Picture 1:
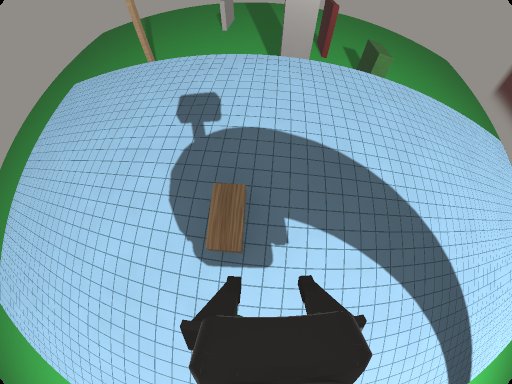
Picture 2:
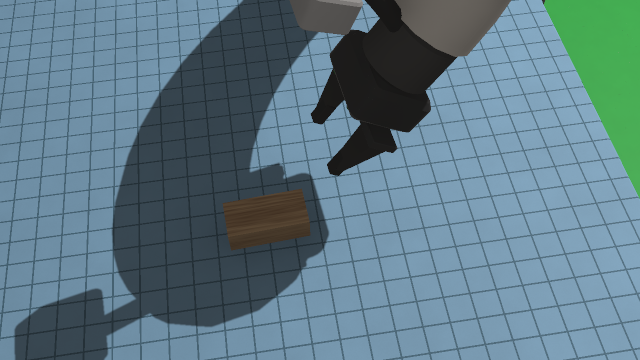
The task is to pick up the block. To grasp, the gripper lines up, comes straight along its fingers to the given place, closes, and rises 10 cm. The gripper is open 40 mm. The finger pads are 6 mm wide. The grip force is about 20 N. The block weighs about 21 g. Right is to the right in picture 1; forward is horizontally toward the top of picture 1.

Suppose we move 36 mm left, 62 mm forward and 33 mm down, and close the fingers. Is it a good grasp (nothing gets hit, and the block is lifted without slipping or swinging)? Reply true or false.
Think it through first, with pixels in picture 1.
Open fingertips: (207, 210) and (249, 211)
Their height above the table: 6 mm
Way in: clear.
The fingers overlap it by 19 mm from their tips.
Width at the pads: 29 mm
Once gripped, the pads press on it head-on.
Weight: about 21 g
Center of mass: (227, 218)
The pads can hold that.
Answer: true

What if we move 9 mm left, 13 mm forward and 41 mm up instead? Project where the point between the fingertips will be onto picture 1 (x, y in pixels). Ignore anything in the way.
(257, 260)

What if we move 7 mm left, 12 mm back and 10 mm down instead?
(259, 295)

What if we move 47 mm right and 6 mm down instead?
(330, 277)

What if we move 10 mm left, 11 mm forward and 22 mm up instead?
(256, 265)

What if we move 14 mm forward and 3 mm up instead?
(270, 261)

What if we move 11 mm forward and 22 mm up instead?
(272, 265)

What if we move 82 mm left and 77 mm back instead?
(163, 364)
